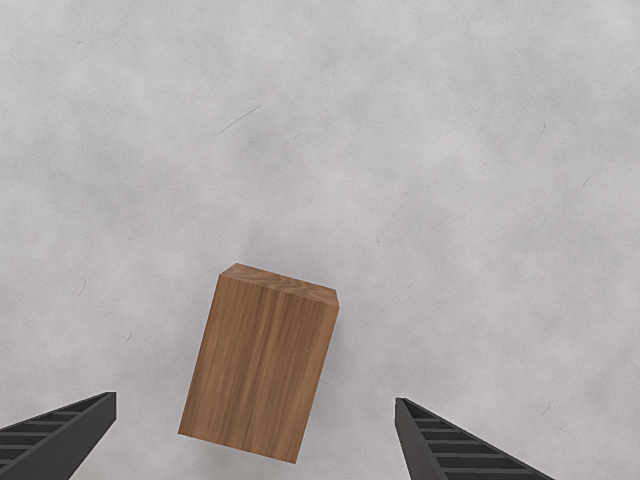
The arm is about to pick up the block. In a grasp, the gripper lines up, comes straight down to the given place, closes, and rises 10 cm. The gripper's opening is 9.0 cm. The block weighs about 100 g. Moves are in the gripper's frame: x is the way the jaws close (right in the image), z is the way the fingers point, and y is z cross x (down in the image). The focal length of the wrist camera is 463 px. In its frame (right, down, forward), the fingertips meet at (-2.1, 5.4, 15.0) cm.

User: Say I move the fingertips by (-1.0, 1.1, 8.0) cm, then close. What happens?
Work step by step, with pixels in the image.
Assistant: Open fingertips: (165, 357) and (346, 361)
Their height above the table: 1.6 cm
Way in: clear.
The fingers overlap it by 2.7 cm from their tips.
Width at the pads: 5.8 cm
Once gripped, the pads press on it about 15° from head-on.
Weight: about 100 g
Center of mass: (263, 355), 0.4 cm horizontally from the middle of where it's gripped
The pads can hold that.
Answer: It's held firmly, and lifts cleanly.

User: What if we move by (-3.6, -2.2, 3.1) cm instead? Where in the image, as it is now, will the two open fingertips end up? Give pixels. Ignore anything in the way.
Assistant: (57, 314) and (291, 319)

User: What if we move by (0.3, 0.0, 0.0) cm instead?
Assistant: (124, 405) and (403, 411)

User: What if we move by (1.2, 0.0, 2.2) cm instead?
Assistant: (175, 380) and (418, 385)
